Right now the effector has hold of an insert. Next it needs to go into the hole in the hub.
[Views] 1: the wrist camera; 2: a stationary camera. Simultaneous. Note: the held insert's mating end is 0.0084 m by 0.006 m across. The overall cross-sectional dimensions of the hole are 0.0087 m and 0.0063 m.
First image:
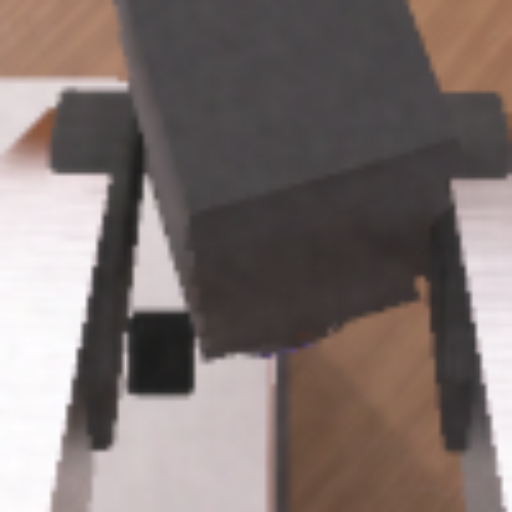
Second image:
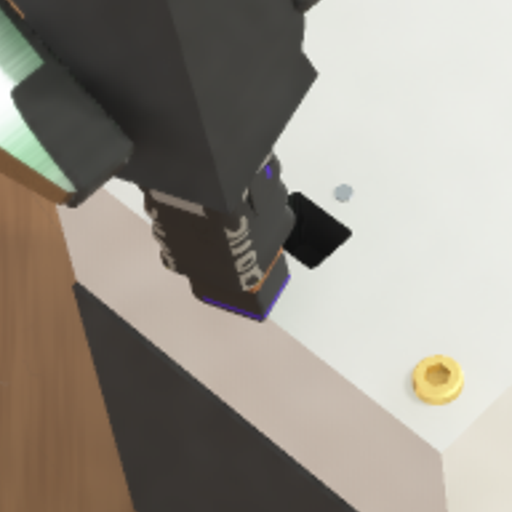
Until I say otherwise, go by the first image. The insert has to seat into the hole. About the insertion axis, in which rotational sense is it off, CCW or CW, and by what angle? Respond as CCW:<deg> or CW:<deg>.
CCW:17.4
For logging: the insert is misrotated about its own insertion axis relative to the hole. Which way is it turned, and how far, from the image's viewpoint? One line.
counterclockwise 17.4 degrees
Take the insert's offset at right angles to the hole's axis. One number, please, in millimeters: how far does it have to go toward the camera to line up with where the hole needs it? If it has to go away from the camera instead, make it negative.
+0.6 mm
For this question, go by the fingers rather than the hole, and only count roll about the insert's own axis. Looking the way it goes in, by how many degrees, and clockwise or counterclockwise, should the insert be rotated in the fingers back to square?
It should be rotated 17.4° clockwise back to square.
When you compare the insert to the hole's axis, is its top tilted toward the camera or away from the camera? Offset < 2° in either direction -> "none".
Toward
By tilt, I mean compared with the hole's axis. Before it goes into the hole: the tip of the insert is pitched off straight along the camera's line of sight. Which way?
Away from the lens
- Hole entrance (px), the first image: [161, 352]
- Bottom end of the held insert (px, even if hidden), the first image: [276, 313]
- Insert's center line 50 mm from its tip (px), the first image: [281, 127]
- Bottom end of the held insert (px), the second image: [244, 293]
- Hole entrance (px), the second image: [303, 229]
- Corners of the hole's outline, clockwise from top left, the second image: [252, 226], [295, 189], [355, 233], [312, 271]
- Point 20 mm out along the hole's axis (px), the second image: [284, 107]
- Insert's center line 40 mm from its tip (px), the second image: [166, 29]
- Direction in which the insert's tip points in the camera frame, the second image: [0.13, 0.71, 0.70]
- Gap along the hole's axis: 0.34 cm
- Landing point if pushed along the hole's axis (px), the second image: [247, 312]
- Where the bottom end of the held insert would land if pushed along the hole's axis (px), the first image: [277, 323]
